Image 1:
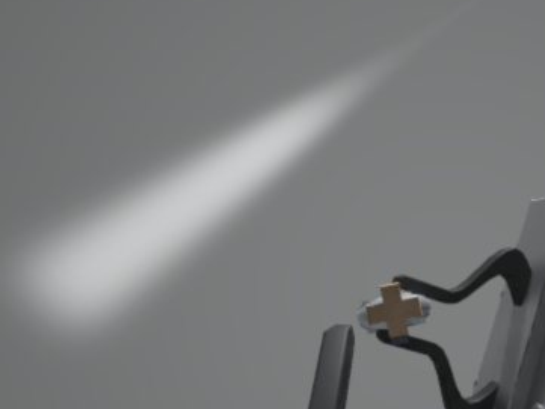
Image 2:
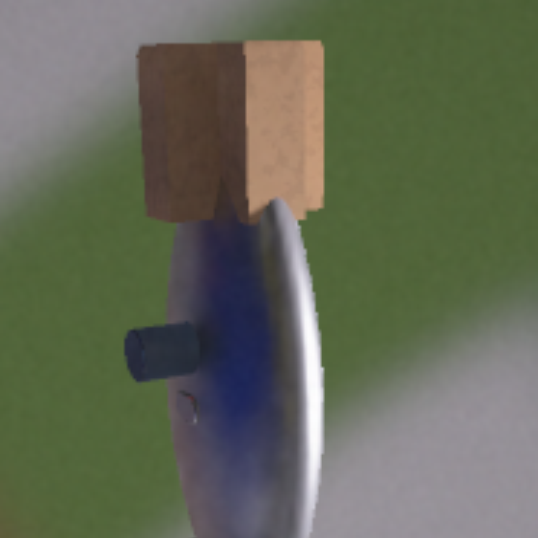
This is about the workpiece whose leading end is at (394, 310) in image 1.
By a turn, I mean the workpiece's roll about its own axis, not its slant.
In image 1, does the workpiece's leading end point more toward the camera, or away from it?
Toward
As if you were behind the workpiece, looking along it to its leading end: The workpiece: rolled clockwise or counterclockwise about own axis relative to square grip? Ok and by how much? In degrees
Clockwise, 28 degrees
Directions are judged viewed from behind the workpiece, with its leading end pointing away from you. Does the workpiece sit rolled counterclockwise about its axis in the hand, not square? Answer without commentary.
No
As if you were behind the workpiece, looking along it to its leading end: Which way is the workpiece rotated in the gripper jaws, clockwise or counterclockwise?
Clockwise
